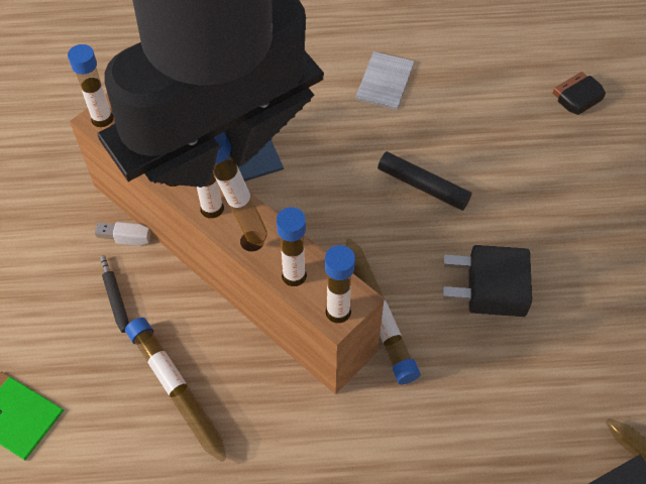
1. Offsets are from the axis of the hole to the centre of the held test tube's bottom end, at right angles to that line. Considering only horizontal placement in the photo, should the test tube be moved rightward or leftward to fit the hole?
It should be moved leftward.
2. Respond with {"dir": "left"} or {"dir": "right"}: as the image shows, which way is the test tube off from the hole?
{"dir": "right"}
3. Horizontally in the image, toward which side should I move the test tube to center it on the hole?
The left.
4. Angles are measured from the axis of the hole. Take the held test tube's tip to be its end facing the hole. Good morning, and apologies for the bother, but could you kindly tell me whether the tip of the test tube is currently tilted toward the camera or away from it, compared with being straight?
Away
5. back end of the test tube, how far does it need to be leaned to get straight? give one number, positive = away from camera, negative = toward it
+2°
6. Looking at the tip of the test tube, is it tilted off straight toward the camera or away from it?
Away
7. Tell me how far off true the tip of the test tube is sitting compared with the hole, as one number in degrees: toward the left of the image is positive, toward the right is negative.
-10°
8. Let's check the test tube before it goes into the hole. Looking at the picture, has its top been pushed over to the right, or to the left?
Left
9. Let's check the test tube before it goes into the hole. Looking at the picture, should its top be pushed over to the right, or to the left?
Right
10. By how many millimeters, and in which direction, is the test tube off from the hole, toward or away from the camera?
3.8 mm toward the camera
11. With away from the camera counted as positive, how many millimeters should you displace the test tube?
3.8 mm
